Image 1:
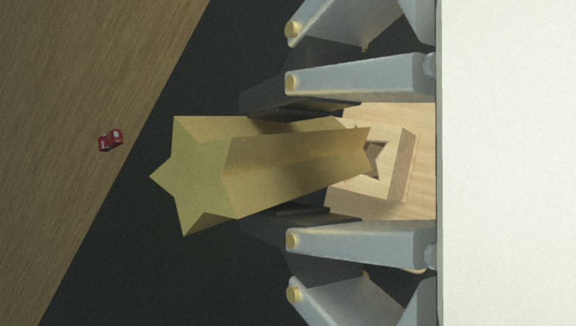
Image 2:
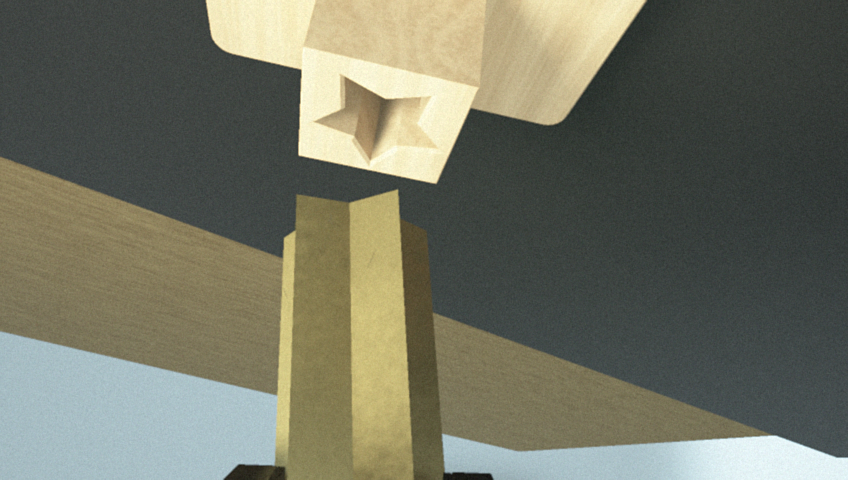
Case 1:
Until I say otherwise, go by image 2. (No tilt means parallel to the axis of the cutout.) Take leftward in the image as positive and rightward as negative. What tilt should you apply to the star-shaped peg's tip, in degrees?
-10°
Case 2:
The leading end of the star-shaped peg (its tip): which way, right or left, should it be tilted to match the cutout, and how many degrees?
Right, 10°
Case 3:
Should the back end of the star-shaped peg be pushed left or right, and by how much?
Left, 10°
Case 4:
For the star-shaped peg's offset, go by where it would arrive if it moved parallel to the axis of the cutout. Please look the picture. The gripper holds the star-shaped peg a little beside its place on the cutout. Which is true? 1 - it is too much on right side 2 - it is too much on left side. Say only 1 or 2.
2
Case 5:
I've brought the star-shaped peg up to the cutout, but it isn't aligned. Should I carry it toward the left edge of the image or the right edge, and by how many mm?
The right edge, 2.0 mm
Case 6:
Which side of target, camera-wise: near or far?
Near.
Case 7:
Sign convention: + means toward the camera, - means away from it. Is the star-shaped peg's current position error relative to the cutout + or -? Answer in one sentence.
The error is +.
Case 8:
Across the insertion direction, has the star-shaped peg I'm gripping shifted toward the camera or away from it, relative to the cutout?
It has shifted toward the camera.
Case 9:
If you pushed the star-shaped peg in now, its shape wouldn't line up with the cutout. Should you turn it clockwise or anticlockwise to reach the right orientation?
Turn it clockwise.
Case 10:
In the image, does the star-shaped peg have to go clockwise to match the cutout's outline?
Yes.
